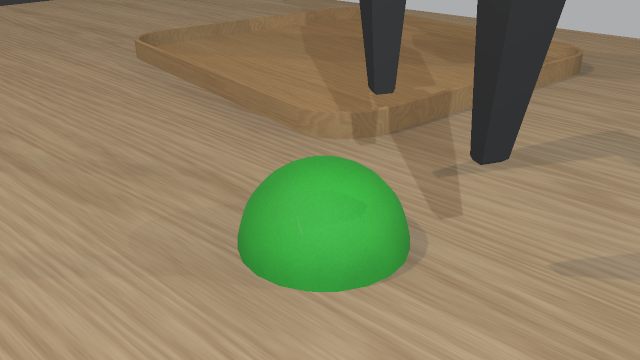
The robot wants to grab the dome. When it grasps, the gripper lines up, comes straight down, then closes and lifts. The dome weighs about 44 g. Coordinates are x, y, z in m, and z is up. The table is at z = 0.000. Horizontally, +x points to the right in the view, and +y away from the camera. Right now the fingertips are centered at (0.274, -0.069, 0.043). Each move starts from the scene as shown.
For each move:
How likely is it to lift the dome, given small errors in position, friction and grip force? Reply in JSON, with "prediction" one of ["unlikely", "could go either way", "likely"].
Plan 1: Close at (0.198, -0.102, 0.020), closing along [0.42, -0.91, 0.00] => {"prediction": "unlikely"}
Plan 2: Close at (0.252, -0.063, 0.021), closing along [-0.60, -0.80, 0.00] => {"prediction": "unlikely"}
